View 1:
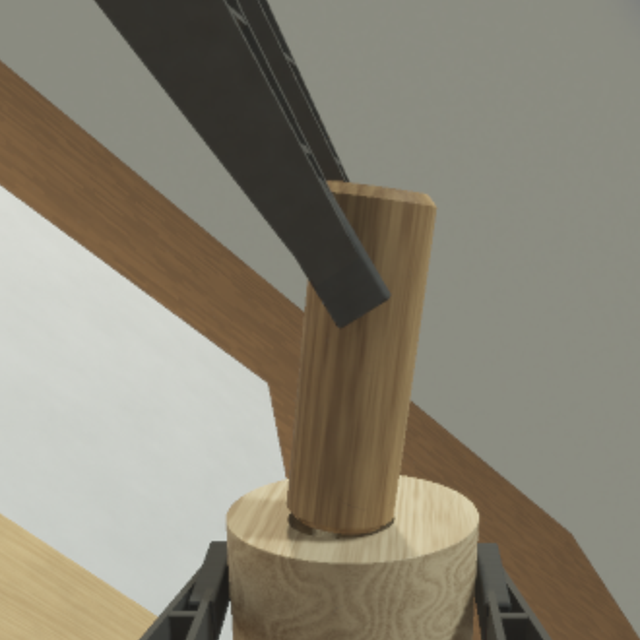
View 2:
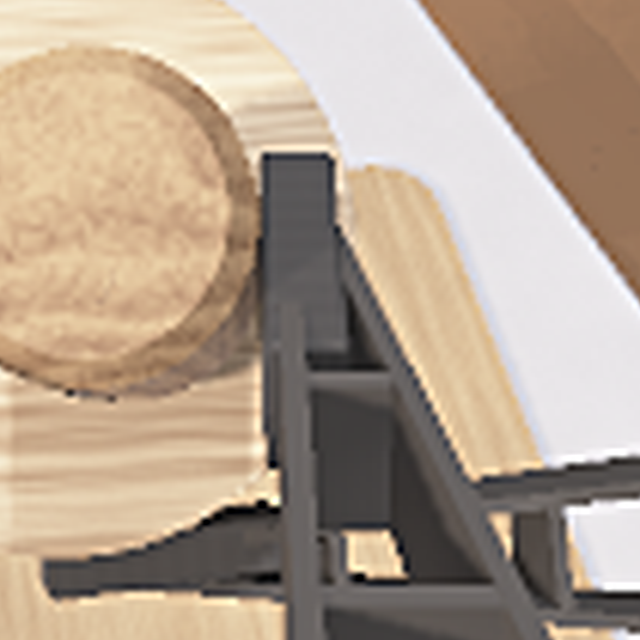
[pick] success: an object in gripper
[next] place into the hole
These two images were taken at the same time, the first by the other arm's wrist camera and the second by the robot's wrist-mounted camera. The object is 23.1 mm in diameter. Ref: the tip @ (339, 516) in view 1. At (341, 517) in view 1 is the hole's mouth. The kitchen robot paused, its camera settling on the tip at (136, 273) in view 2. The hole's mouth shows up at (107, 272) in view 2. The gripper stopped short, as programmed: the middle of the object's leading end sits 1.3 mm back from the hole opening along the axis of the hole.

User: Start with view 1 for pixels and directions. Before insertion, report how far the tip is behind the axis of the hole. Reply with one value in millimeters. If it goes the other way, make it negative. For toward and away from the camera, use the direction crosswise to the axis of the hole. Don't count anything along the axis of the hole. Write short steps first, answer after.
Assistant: Tip at (339, 516), hole at (341, 517)
Gap along the axis ≈ 1.3 mm
Pushed straight in, it lands at (339, 522)
Its miss has a component of 4.5 px toward the viewer
Scale that way ≈ 1.69 px/mm
Offset = 4.5 / 1.69 = 2.7 mm
Final answer: -2.7

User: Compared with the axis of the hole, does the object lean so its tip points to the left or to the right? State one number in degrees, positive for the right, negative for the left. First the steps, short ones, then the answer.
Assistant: Tip at (339, 516)
50 mm back along its center line: (367, 278)
If it were straight, that would be at (337, 276)
The difference has a component of 30.1 px to the right
At about 5.14 px/mm, that's 30.1 / 5.14 = 5.9 mm
Its tail end leans asin(5.9 / 50) = 7° that way, so its tip points to the left
Final answer: -7

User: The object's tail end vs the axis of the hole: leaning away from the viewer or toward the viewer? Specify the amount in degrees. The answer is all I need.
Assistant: 0°
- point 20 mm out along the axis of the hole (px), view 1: (340, 429)
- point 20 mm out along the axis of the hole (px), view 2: (97, 286)
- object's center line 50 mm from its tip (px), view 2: (101, 232)
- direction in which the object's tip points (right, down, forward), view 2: [0.01, 0.20, 0.98]
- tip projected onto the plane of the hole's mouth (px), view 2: (136, 272)
